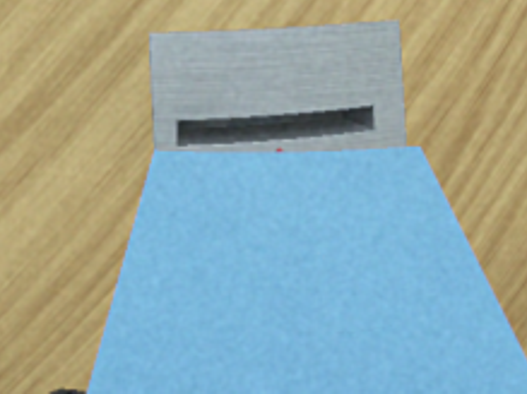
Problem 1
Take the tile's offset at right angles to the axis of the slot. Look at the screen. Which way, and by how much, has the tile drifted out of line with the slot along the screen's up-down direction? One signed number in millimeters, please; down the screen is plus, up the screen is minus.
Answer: +1.1 mm
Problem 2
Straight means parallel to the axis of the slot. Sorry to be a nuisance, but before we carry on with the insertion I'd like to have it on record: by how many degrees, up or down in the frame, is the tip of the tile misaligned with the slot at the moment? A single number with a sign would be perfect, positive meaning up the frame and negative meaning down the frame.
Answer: +18°
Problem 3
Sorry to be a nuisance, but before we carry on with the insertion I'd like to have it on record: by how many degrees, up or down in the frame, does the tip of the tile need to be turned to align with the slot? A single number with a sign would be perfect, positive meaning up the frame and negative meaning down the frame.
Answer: -18°
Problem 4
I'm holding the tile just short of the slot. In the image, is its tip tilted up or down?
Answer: Up
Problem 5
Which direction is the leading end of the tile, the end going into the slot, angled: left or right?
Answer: right
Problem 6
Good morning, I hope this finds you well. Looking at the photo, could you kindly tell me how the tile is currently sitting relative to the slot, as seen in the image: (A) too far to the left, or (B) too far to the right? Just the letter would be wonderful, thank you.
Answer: A
